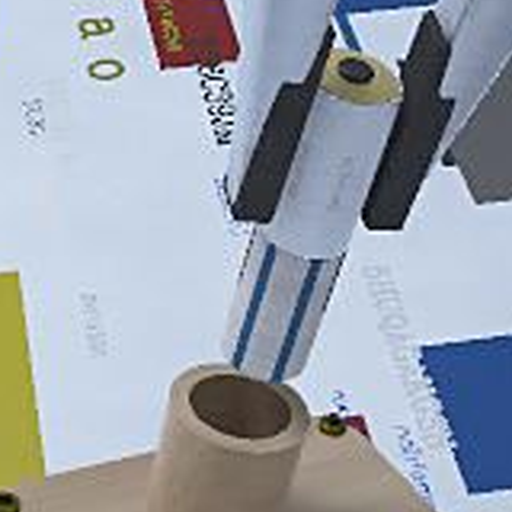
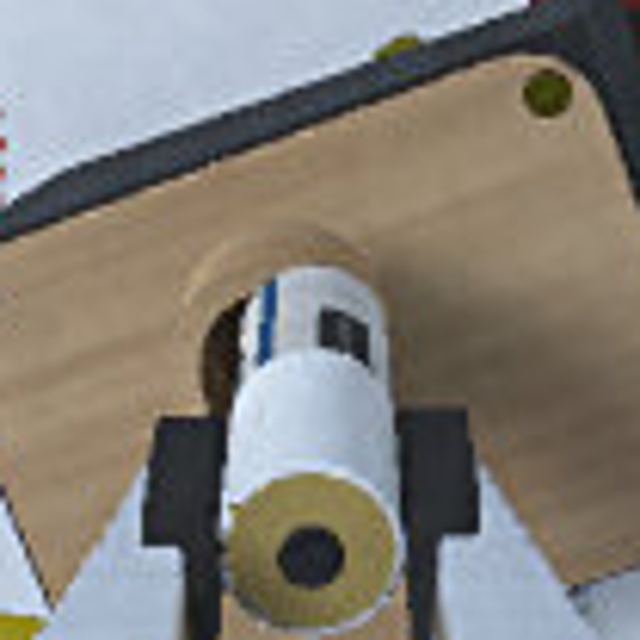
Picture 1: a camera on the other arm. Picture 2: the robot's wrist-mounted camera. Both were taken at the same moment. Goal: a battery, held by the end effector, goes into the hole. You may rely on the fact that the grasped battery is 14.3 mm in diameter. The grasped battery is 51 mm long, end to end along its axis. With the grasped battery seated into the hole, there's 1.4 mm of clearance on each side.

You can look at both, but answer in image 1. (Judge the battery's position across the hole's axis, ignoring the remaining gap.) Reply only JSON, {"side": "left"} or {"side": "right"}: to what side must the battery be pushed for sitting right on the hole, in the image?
{"side": "left"}

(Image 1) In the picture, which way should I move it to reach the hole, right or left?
left

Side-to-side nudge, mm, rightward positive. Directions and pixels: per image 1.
-1.3 mm

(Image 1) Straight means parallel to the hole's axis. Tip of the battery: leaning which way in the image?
Left

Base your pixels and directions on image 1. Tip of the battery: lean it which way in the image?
Right

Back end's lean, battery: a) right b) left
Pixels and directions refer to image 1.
a

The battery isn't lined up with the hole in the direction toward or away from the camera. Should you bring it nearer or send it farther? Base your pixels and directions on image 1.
Nearer

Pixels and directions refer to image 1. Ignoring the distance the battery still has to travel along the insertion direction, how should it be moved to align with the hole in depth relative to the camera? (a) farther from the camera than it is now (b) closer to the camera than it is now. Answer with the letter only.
b

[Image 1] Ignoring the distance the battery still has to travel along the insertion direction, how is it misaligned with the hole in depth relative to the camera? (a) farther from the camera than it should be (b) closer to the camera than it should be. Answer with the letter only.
a

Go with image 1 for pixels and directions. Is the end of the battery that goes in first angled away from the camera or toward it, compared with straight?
away

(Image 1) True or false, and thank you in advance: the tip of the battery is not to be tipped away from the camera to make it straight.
True
